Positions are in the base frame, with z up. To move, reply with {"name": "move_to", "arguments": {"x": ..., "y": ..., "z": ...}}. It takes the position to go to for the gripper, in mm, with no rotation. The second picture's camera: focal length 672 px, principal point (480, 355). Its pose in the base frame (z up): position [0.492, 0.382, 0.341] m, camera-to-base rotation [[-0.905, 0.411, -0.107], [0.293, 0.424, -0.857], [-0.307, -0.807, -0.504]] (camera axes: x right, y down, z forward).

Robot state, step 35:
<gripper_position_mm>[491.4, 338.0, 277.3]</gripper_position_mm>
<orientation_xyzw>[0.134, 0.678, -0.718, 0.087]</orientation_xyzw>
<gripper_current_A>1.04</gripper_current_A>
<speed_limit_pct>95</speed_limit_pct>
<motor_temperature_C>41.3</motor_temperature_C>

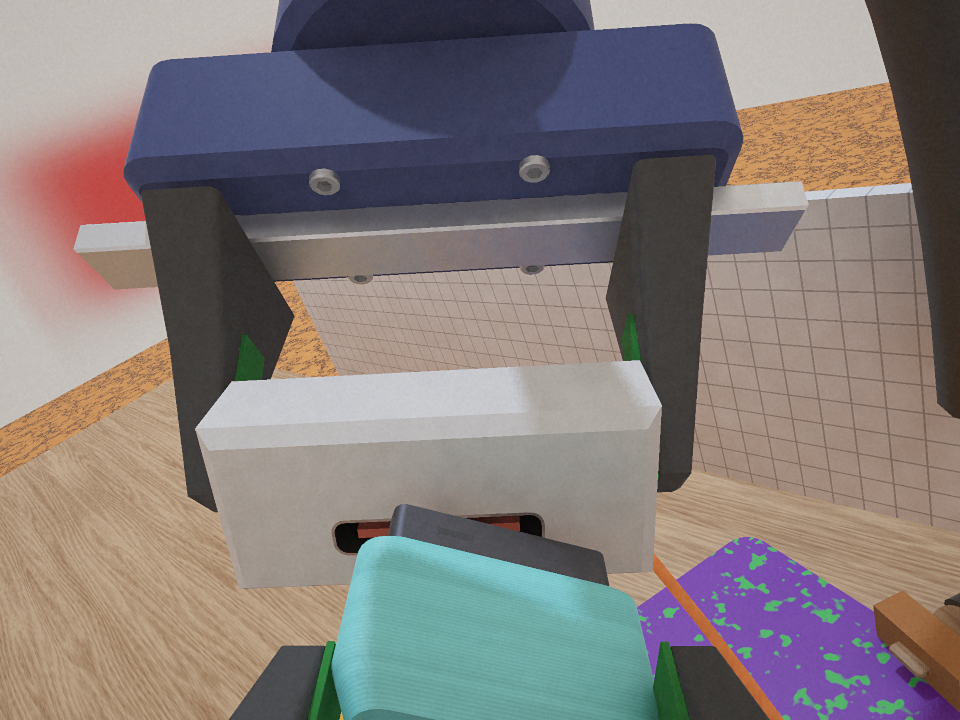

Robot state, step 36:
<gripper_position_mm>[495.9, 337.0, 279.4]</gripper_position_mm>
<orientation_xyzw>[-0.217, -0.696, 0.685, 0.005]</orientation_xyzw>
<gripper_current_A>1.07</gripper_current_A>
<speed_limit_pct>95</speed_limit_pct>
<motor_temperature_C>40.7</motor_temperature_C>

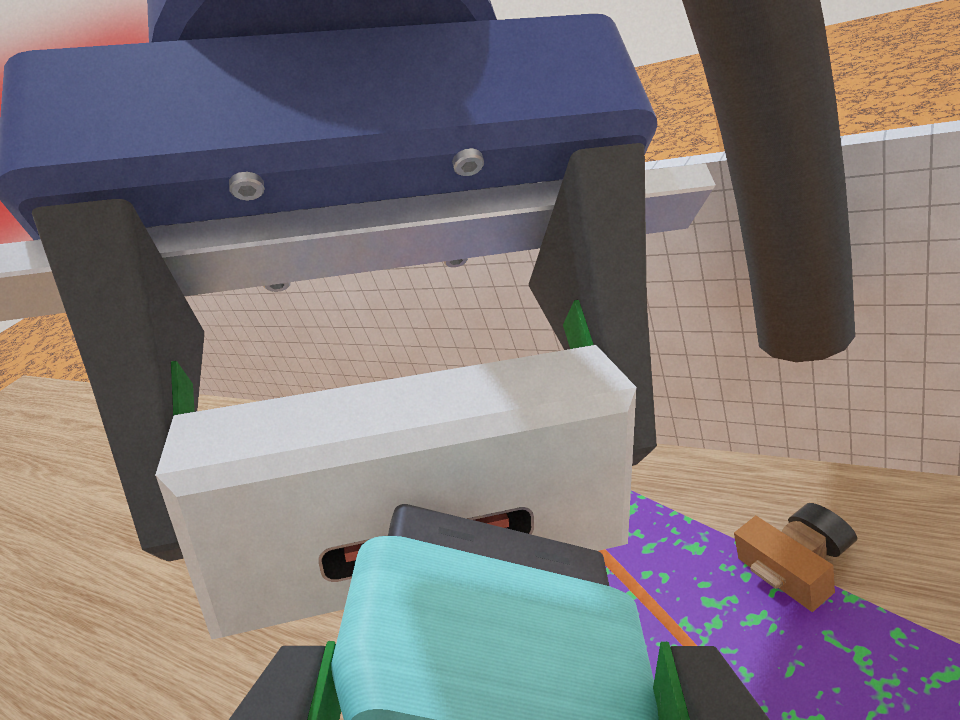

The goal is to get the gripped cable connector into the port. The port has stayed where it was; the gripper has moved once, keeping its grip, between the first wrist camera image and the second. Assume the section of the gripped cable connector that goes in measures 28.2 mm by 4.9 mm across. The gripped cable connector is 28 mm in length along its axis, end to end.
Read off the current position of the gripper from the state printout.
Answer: [495.9, 337.0, 279.4]
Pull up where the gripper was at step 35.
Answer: [491.4, 338.0, 277.3]
